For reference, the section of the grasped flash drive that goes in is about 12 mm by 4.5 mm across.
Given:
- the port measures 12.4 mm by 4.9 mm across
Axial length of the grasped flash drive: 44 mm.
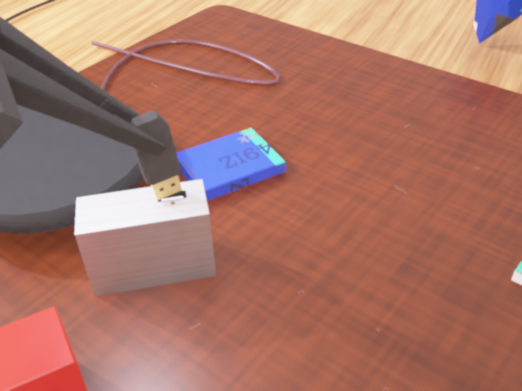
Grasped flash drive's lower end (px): (168, 192)
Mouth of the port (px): (171, 196)
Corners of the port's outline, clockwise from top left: (157, 194), (185, 190), (186, 197), (158, 201)
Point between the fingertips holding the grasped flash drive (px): (155, 140)
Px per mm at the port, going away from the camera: 1.4
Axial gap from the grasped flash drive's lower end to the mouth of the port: 3 mm
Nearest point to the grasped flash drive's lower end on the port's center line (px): (171, 191)
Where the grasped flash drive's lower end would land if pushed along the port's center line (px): (168, 196)
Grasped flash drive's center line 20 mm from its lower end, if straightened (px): (162, 155)
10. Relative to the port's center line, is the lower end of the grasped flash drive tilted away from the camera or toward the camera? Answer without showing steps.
Away
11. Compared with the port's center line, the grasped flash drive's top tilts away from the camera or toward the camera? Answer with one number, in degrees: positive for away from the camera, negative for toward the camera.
-8
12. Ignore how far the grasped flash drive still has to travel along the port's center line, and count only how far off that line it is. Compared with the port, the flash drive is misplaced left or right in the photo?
Left
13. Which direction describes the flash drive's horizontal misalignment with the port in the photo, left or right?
Left
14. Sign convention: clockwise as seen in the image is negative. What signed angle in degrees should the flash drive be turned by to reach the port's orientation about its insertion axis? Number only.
-15
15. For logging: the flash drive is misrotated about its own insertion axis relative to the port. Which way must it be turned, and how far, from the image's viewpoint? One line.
clockwise 15 degrees
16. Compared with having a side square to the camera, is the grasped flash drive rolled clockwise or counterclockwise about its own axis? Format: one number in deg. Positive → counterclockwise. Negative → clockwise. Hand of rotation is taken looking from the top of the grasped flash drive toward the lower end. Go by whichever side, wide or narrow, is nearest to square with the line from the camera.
+8
